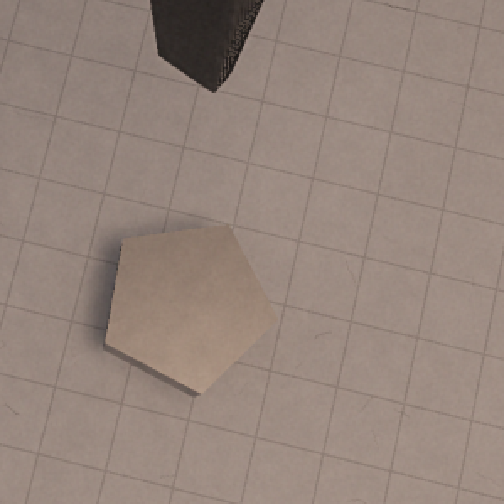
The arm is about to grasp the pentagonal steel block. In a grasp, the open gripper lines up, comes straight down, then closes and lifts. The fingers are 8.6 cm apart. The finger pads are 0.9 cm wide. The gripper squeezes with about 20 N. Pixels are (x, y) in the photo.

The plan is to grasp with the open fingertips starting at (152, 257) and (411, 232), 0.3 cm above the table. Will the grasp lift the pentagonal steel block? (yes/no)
no
